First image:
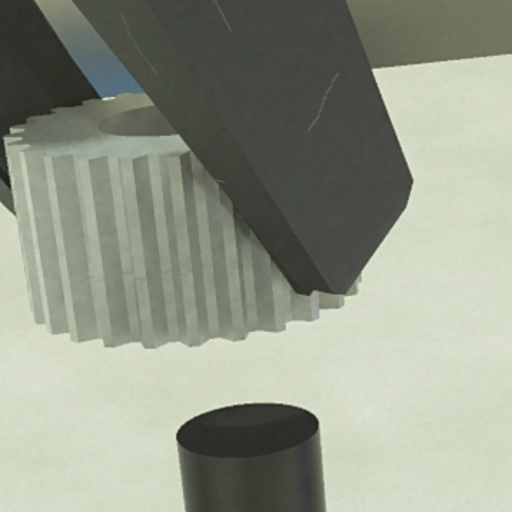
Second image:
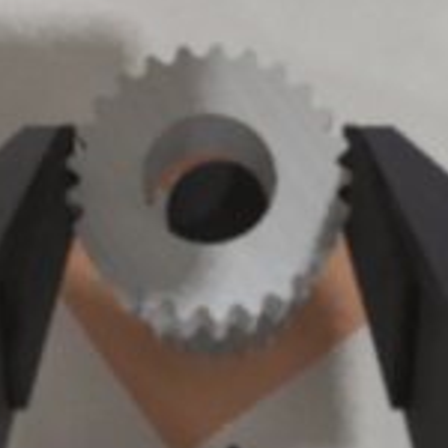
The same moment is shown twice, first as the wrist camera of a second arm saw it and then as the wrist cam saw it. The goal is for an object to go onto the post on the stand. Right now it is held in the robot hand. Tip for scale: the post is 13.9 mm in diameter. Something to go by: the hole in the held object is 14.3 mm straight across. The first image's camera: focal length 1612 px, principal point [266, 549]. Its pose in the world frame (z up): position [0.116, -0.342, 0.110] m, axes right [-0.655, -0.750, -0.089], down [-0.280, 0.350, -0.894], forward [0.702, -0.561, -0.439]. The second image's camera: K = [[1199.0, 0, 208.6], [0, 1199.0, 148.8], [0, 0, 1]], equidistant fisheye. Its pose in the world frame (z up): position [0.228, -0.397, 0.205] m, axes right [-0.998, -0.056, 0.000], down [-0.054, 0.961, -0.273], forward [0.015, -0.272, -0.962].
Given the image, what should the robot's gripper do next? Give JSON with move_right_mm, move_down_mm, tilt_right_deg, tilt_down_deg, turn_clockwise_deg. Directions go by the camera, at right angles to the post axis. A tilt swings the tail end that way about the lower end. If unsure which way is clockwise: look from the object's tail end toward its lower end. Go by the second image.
{"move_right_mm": 1.3, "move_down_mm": -3.3, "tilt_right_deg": 0, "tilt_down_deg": 0, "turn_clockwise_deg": 0}
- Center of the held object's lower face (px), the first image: [196, 292]
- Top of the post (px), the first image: [247, 429]
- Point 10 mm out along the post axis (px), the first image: [237, 329]
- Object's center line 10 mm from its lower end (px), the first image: [184, 184]
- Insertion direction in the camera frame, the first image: [0.09, 0.89, 0.44]
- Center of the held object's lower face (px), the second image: [208, 211]
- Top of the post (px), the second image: [219, 211]
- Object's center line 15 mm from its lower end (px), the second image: [209, 180]
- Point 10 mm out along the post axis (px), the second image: [219, 193]
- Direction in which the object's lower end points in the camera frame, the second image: [0.00, 0.27, 0.96]
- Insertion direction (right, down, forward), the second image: [0.00, 0.27, 0.96]
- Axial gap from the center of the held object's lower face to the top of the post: 14.3 mm
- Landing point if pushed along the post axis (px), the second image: [208, 236]
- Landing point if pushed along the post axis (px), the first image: [212, 437]
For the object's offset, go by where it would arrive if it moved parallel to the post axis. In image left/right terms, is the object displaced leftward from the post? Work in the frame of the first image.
Yes
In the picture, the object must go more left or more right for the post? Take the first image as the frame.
More right
